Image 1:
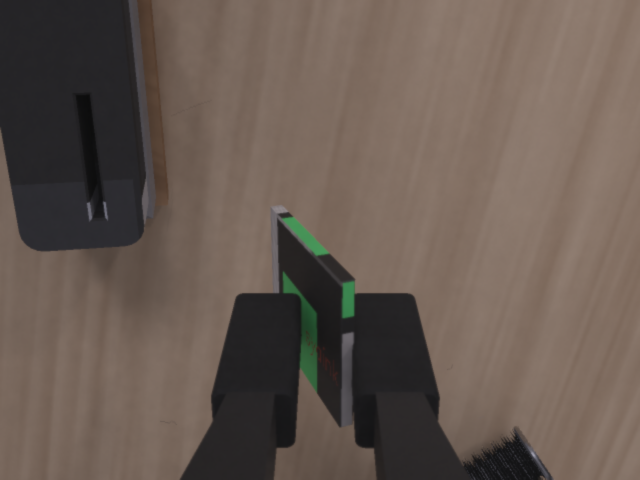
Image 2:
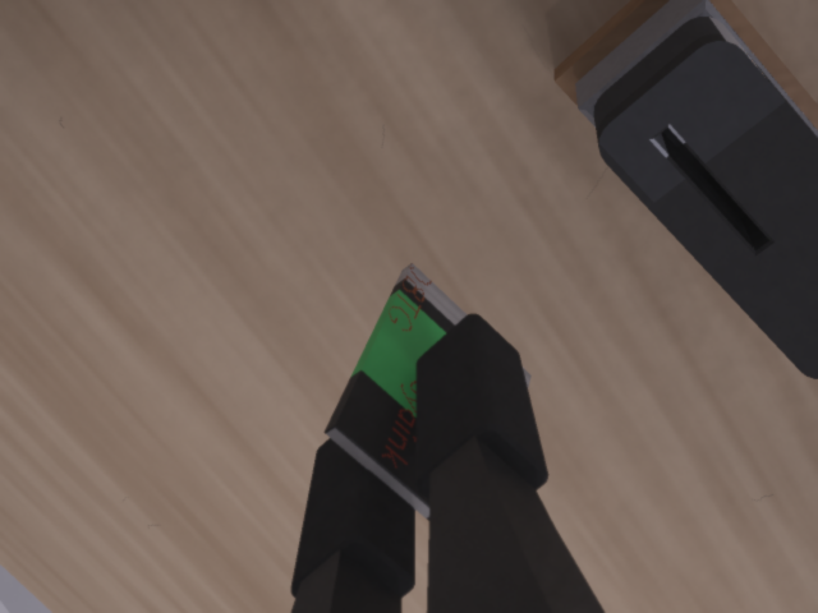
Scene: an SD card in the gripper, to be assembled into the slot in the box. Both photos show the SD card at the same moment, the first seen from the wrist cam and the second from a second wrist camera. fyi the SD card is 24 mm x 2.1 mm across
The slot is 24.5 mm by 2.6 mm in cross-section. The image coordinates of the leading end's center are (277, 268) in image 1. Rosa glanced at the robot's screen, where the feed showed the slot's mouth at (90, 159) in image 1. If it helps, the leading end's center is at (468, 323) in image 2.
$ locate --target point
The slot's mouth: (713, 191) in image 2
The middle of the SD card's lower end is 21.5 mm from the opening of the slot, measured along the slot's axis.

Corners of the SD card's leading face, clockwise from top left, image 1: (269, 206), (281, 204), (284, 325), (273, 327)
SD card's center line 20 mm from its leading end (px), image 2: (432, 422)
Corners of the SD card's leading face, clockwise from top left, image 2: (402, 269), (412, 261), (531, 374), (521, 380)
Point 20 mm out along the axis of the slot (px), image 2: (738, 250)
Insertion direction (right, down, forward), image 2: [0.13, -0.49, 0.86]
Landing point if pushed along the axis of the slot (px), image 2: (478, 255)
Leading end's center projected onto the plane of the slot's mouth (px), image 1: (266, 225)

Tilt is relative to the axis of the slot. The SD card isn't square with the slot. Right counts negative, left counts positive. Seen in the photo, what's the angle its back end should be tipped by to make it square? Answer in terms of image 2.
-10°

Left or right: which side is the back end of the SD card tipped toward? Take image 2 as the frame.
Left

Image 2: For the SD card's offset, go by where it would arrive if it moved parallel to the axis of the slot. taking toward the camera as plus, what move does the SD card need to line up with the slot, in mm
+5.8 mm

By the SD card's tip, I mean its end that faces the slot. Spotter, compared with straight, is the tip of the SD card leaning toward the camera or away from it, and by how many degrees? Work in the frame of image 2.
Toward the camera, 7°

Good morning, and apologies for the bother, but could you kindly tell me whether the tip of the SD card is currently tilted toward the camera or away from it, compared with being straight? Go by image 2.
Toward

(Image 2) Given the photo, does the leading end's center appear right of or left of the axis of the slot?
Left

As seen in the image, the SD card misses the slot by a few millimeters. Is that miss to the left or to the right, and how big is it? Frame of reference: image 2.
To the left, 36.3 mm

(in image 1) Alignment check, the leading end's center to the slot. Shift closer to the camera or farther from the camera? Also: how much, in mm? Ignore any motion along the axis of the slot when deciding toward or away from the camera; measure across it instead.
12.0 mm closer

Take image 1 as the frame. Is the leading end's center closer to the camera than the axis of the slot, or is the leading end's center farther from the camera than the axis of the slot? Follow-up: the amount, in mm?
12.0 mm farther
